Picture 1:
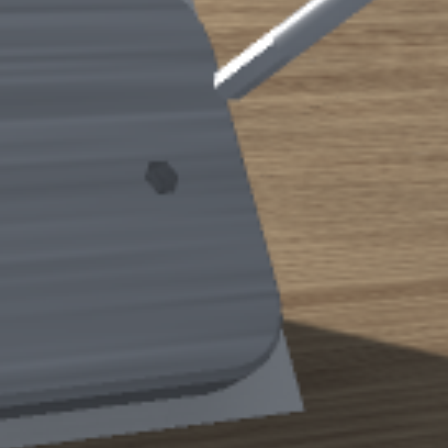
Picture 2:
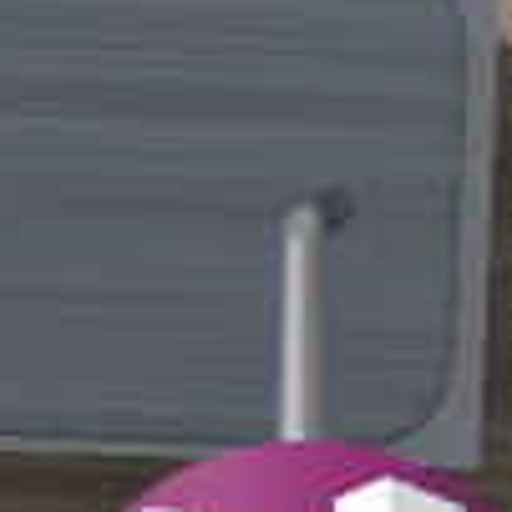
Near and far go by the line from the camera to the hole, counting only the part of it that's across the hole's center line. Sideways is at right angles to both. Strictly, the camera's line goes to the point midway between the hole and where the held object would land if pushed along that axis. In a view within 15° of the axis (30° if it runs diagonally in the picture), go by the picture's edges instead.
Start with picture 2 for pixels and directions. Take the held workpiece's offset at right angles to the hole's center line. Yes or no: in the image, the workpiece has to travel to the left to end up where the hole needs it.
No

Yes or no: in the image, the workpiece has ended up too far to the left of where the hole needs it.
Yes

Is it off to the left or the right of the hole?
left

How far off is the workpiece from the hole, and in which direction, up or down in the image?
2 mm up
